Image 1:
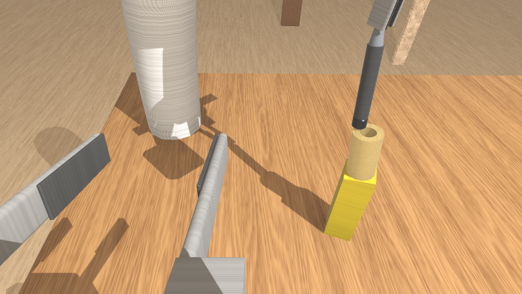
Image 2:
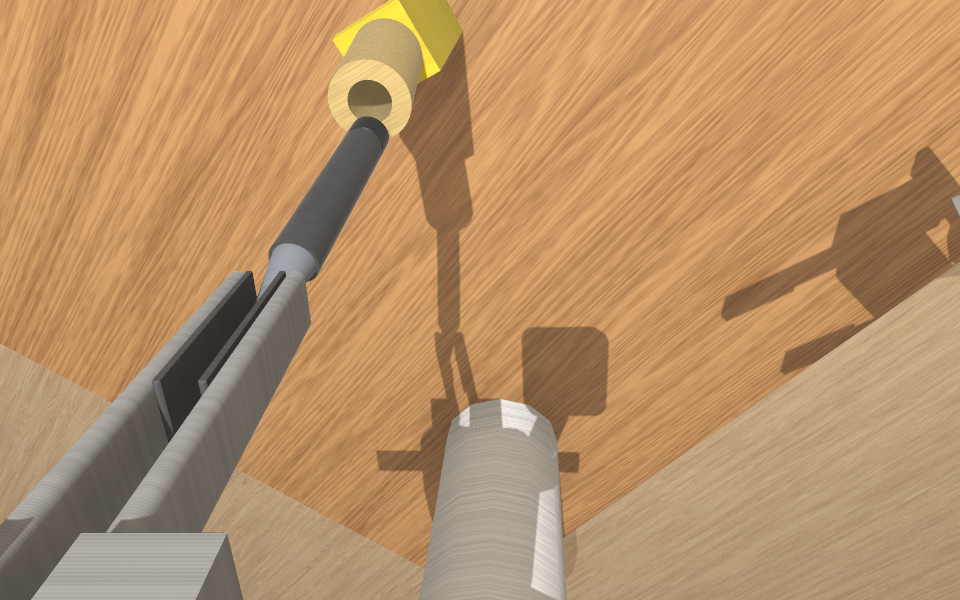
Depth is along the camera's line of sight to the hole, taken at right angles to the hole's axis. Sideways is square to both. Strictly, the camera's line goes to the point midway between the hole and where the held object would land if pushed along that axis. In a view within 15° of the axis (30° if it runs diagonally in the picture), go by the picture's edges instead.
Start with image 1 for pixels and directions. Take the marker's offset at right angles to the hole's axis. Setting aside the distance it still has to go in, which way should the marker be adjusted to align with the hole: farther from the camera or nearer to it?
Nearer
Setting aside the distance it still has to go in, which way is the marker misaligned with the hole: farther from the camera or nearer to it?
Farther
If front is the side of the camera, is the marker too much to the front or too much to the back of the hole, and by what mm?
Too much to the back, 4.7 mm.
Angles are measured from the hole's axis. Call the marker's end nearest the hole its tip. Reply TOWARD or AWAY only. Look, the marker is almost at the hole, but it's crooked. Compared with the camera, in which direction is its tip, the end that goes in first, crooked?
TOWARD
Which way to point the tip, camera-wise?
Away from the camera.
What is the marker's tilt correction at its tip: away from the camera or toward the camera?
The tip needs 7° away from the camera.
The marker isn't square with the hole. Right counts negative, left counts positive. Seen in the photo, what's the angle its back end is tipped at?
-2°
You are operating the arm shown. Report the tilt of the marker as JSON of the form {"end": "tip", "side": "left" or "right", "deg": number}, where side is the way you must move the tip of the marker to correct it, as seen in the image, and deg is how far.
{"end": "tip", "side": "right", "deg": 2}
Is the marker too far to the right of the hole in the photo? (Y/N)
N
